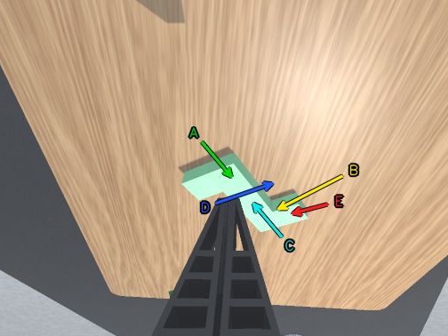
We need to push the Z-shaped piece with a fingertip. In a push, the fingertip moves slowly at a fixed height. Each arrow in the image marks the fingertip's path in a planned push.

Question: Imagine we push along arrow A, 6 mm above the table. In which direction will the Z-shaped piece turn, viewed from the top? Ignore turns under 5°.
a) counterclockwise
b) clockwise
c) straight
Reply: c
